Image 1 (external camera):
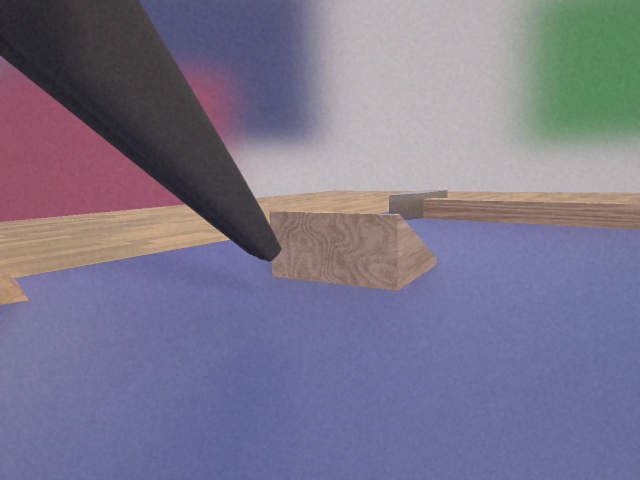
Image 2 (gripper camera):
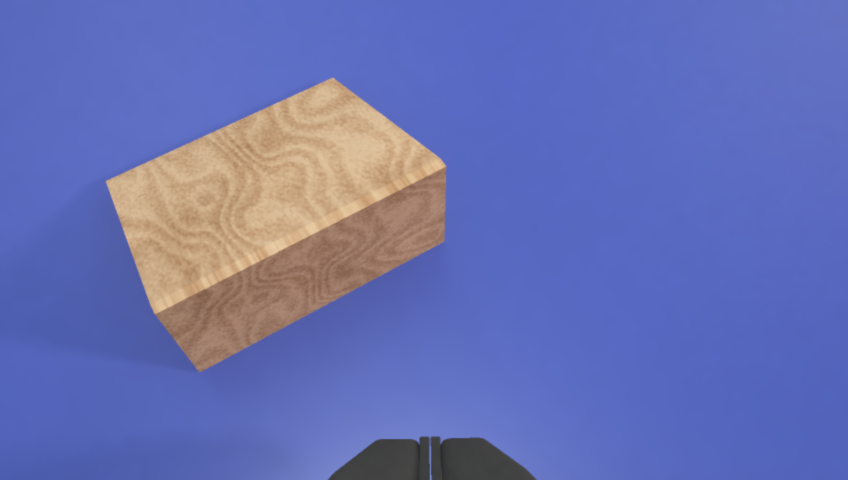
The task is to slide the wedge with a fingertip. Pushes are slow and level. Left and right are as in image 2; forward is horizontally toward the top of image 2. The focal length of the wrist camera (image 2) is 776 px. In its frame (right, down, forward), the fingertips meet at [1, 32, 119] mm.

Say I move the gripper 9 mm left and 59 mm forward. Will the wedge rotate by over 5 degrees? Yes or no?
Yes
